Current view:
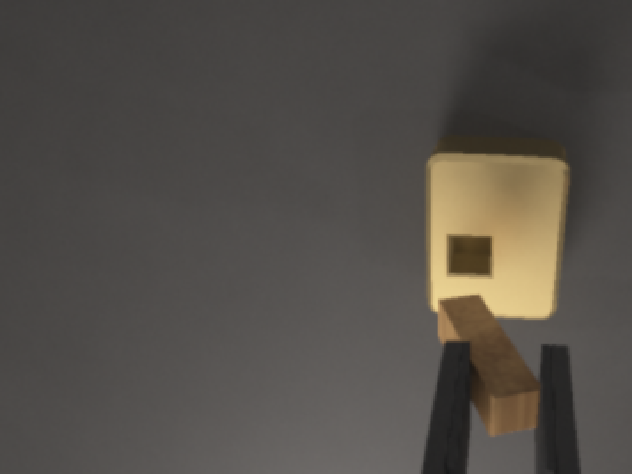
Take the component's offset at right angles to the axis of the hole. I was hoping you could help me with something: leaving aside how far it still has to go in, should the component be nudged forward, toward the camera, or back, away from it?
forward

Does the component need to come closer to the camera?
Yes.

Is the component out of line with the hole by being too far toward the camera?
No

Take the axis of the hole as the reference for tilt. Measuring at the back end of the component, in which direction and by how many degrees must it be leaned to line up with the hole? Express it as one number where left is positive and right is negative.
+21°
